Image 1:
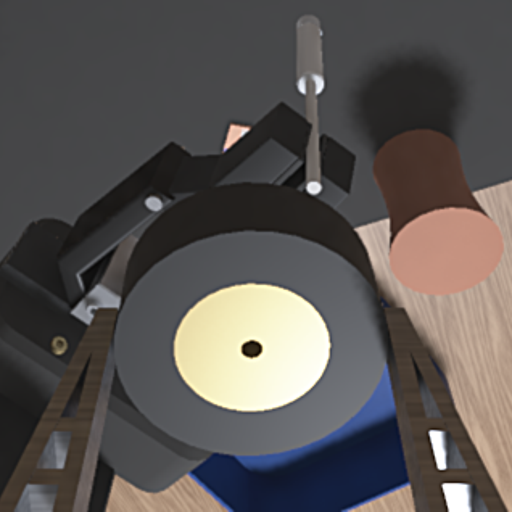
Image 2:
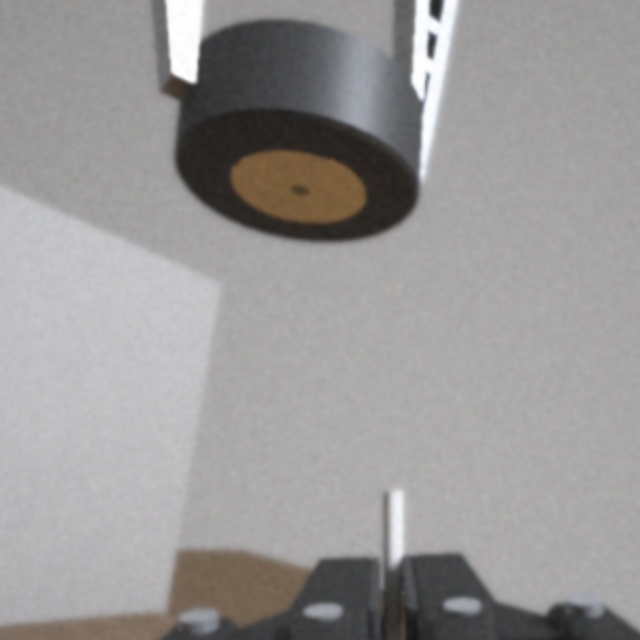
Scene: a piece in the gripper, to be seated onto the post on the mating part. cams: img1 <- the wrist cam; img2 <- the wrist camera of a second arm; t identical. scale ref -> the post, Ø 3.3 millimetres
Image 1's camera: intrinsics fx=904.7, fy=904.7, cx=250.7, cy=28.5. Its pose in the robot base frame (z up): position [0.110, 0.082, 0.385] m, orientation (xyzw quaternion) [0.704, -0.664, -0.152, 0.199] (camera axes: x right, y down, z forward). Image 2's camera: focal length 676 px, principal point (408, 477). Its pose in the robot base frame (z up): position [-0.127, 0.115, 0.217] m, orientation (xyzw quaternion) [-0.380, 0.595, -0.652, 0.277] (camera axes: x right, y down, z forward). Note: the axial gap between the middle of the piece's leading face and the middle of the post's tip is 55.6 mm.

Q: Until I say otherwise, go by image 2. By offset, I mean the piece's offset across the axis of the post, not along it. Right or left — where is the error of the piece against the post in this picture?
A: Left
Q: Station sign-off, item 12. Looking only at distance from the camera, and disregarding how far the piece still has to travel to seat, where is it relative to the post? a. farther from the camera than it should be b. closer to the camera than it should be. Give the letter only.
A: a
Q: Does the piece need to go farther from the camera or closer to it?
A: Closer to the camera, by 2.9 mm.
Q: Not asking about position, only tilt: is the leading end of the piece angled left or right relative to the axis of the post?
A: left
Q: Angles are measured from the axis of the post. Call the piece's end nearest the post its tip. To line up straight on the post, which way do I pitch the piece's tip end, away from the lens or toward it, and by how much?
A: Away from the lens, 3°
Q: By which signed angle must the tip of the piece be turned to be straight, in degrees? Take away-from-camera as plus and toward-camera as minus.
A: +3°
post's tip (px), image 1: (313, 187)
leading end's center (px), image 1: (249, 289)
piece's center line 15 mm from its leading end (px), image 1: (251, 346)
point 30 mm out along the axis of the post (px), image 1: (316, 262)
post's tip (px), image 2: (392, 491)
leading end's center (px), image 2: (299, 190)
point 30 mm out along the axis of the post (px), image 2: (393, 325)
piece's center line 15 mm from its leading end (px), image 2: (305, 114)
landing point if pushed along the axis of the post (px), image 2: (297, 491)
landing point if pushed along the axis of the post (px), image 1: (261, 142)
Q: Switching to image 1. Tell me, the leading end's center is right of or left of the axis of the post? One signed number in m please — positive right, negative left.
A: -0.0127
